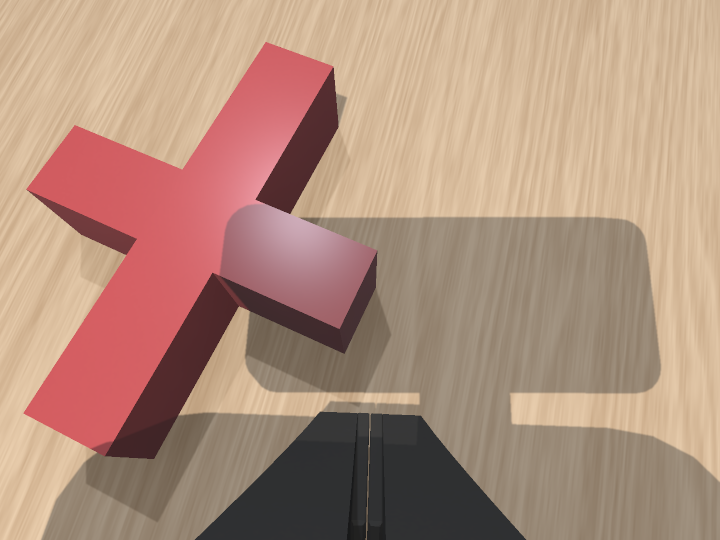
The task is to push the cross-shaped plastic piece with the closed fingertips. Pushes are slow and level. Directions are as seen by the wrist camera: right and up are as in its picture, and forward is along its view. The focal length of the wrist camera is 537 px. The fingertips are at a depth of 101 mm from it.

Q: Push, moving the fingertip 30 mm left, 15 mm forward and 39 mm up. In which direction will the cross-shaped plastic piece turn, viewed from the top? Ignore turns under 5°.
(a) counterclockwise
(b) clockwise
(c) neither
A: a

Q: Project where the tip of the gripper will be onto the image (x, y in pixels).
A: (231, 224)

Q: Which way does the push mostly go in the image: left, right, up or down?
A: up

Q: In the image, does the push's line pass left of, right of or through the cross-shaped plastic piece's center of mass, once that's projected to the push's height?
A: Right of it

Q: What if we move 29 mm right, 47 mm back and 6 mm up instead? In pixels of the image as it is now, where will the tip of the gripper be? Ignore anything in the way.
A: (668, 506)

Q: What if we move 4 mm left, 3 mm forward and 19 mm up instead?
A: (351, 326)

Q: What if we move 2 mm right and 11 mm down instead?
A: (382, 488)
